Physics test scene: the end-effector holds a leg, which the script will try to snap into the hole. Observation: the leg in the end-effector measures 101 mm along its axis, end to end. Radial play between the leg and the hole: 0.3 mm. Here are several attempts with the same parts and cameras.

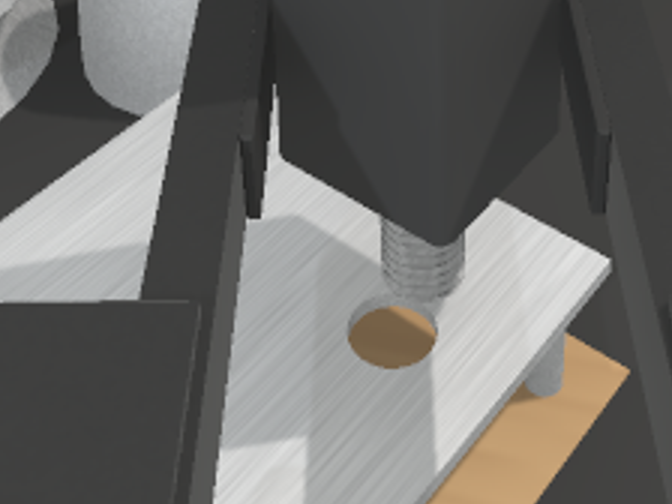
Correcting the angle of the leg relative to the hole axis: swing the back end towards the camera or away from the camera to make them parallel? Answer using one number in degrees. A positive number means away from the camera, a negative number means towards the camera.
0
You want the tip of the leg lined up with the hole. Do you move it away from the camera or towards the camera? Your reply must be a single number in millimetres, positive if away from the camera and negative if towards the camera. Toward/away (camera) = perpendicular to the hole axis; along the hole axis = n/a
-5.4

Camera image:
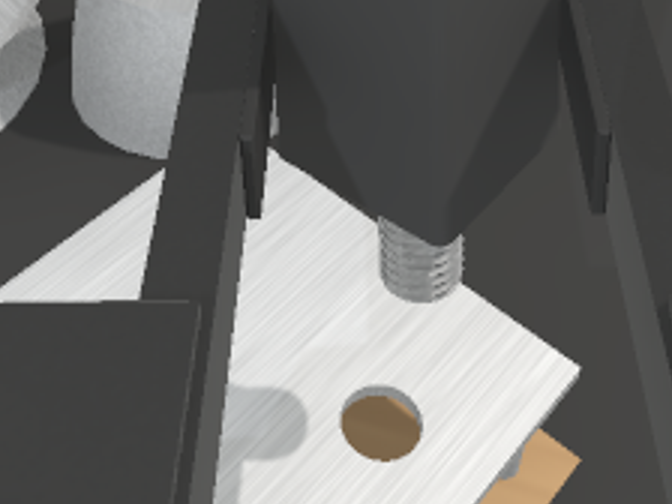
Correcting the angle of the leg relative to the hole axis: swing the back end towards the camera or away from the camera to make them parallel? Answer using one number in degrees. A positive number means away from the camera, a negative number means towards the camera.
-2
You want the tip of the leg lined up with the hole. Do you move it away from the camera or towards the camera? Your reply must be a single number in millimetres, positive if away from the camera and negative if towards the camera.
-2.6

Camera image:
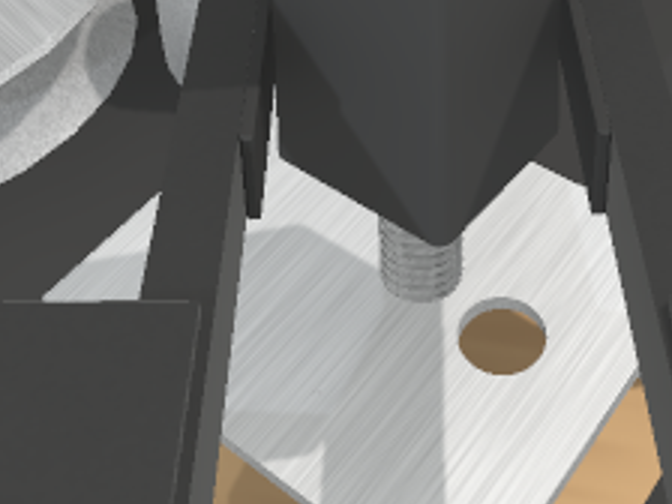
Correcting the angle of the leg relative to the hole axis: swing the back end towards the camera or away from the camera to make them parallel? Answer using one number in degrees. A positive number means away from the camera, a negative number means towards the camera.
-4
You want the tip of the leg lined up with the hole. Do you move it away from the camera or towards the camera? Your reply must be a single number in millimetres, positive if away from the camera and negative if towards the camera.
-4.6

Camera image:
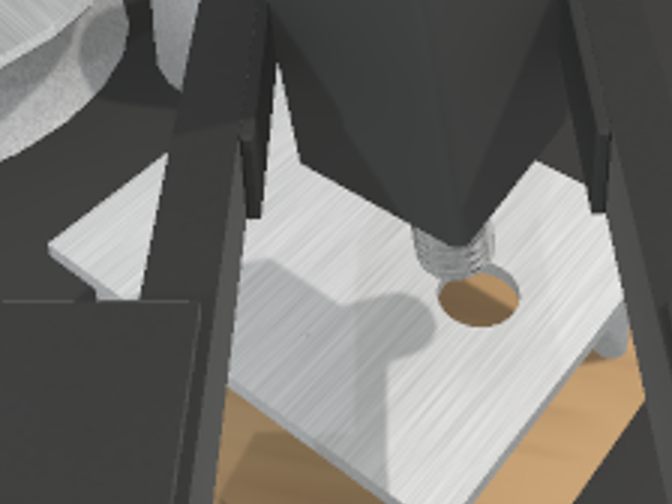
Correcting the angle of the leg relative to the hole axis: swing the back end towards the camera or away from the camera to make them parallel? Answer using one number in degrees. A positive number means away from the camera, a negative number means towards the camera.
7
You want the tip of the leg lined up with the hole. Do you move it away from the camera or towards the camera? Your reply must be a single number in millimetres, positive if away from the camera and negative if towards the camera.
3.1

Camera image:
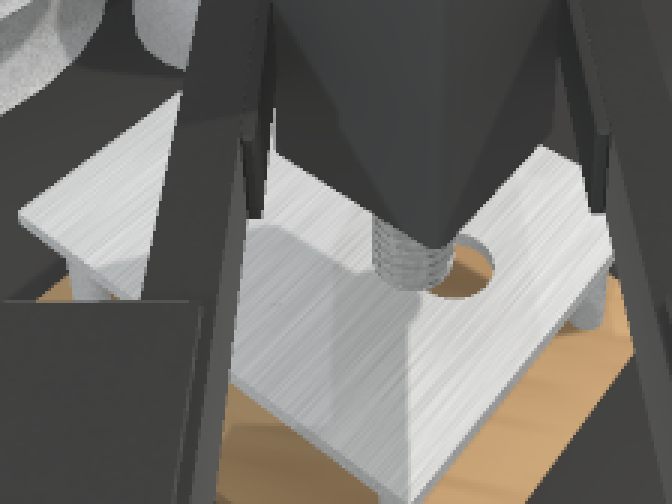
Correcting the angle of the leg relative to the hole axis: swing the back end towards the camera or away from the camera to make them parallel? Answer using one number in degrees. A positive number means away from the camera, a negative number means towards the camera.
2
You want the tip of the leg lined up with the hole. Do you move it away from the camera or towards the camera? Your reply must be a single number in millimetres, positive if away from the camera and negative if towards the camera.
4.8

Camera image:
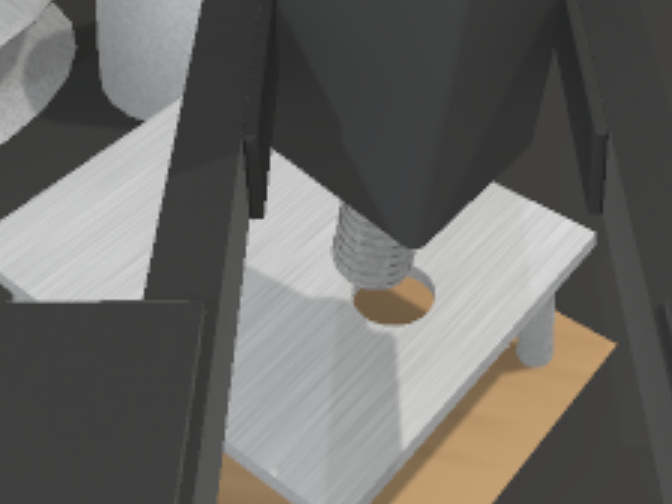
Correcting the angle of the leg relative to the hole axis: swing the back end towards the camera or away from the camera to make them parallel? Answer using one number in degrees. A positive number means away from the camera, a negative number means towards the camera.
6
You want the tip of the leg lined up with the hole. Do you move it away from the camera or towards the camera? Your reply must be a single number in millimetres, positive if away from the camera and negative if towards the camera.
3.8

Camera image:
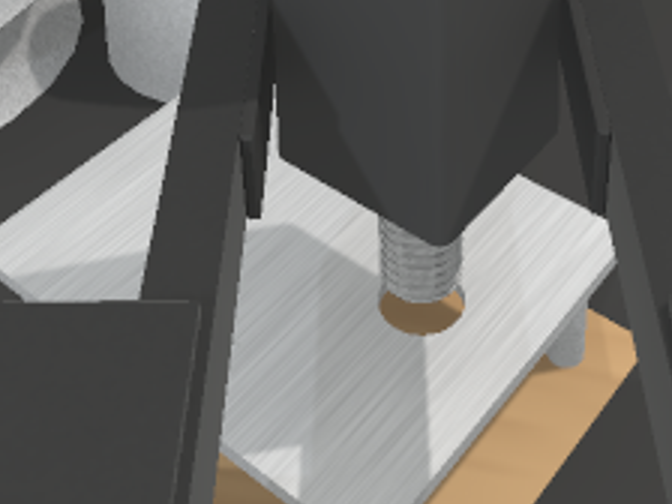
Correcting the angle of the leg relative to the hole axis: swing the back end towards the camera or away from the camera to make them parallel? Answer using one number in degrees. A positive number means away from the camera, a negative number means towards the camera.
0
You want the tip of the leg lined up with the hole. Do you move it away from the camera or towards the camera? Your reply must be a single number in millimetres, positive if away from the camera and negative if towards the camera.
0.0

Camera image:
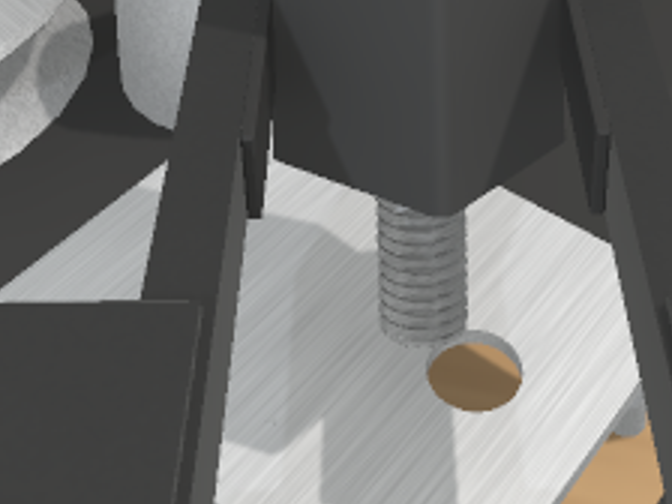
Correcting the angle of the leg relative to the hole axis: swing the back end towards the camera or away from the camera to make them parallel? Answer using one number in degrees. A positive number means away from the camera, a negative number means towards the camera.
-18
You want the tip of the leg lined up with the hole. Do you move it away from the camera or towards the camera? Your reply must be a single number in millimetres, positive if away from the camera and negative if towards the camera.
-2.3
